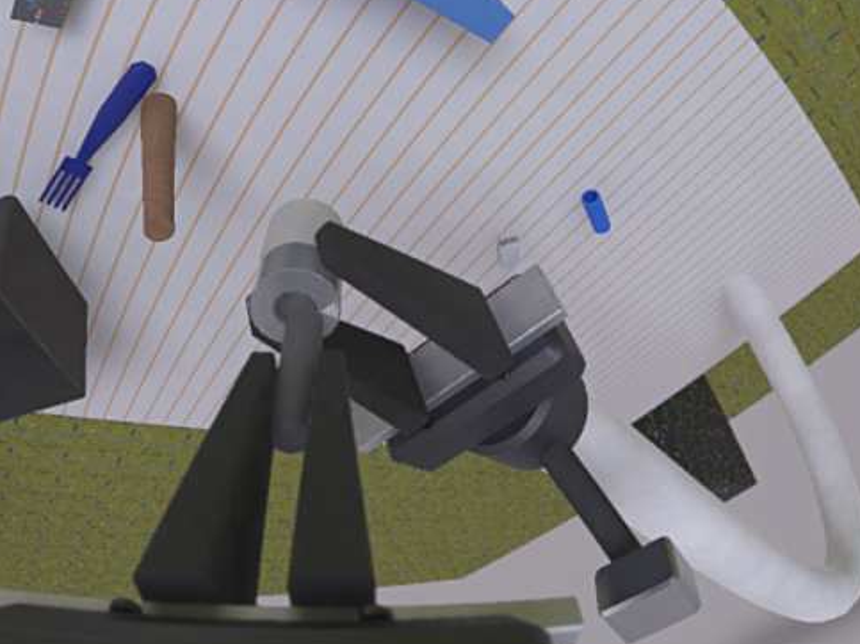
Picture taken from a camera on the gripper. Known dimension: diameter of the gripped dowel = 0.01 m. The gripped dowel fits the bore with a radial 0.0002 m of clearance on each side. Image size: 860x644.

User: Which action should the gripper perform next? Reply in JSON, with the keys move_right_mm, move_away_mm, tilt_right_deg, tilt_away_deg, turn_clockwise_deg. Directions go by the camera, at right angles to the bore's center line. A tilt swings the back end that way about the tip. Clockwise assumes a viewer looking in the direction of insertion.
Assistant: {"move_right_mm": -3.3, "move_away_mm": -2.4, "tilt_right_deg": 1, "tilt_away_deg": 0, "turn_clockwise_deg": 0}
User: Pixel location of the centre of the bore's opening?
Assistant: (294, 309)
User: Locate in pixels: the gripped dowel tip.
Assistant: (305, 319)
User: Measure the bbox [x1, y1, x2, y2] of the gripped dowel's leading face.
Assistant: [291, 308, 319, 331]
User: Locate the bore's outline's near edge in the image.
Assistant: (296, 292)
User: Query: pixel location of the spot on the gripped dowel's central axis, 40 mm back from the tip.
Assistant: (290, 428)
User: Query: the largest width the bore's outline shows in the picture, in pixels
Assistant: 39 px
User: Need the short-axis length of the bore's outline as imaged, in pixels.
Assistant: 32 px
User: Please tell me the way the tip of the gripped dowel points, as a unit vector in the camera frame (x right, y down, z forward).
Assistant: [-0.01, -0.68, 0.74]
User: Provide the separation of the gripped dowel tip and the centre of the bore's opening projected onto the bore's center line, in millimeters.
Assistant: 1 mm
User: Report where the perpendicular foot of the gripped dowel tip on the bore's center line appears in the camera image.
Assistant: (294, 310)
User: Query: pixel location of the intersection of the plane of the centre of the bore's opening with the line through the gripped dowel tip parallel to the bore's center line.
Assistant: (305, 318)
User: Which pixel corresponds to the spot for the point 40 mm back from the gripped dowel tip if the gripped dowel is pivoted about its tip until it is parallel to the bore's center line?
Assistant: (293, 428)
